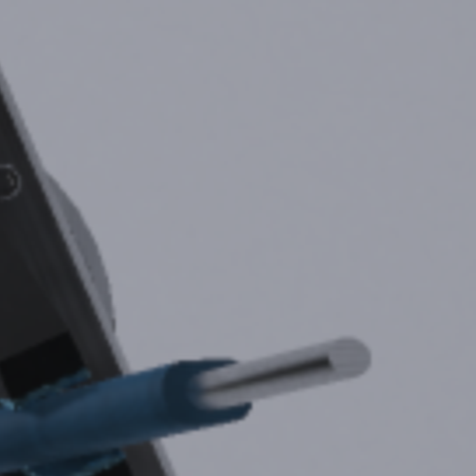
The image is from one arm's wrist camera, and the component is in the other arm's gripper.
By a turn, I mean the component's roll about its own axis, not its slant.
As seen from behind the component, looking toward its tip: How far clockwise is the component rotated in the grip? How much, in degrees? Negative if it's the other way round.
-19
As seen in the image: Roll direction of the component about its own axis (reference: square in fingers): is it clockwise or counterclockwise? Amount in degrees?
clockwise, 19 degrees
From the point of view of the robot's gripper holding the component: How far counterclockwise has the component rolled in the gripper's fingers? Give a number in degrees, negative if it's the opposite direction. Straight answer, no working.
19
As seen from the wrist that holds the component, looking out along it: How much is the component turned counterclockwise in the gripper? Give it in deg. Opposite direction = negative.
19
